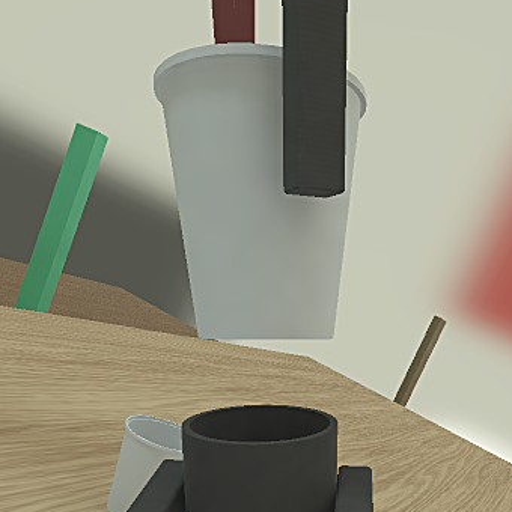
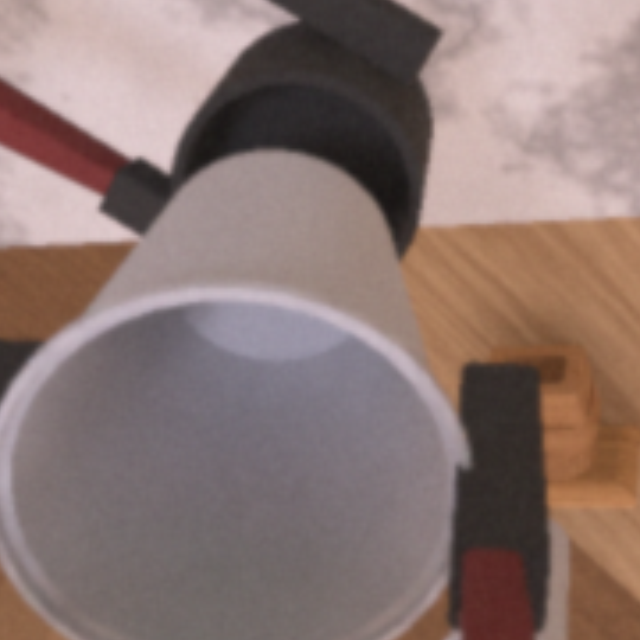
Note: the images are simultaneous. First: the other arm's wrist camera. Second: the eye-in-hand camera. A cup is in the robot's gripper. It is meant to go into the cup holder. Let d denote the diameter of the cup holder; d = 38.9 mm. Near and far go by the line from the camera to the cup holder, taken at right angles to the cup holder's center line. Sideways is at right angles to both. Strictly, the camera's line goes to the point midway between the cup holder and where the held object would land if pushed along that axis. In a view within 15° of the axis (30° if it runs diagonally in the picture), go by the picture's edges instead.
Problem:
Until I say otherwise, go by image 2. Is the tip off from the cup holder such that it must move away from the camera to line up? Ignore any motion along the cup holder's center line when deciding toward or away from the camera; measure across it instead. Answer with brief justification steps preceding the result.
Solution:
Image 2: tip at (275, 260), cup holder at (297, 193)
Image 1: tip at (267, 338), cup holder at (261, 421)
Let g be the gap along the axis, d the offset away from image 2's camera, and s the offset to the right in image 2
s ≈ 0.9 mm
In image 2 it looks 10.9 mm out along the axis: 0.38 g + 0.92 d = 10.9
In image 1 it looks 22.9 mm out along the axis: 0.97 g - 0.01 d + 0.26 s = 22.9
Solving: g = 23.4 mm, d = 2.2 mm
Answer: No
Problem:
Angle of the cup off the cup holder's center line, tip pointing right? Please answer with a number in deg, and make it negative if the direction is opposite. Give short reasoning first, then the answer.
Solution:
Tip at (275, 260)
50 mm back along its center line: (242, 442)
If it were straight, that would be at (207, 432)
The difference has a component of 37.2 px right
At about 8.54 px/mm, that's 37.2 / 8.54 = 4.4 mm
Its back end leans asin(4.4 / 50) = 5° that way, so its tip points left
Answer: -5
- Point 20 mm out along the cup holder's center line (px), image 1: (260, 351)
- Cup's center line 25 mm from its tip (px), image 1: (265, 244)
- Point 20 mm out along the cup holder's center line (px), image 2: (278, 238)
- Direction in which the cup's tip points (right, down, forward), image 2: [-0.08, -0.40, 0.91]
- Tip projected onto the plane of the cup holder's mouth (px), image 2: (297, 205)
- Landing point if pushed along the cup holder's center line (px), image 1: (268, 421)
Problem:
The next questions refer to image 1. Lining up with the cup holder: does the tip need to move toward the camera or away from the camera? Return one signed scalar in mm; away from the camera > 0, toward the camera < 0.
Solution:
-0.8
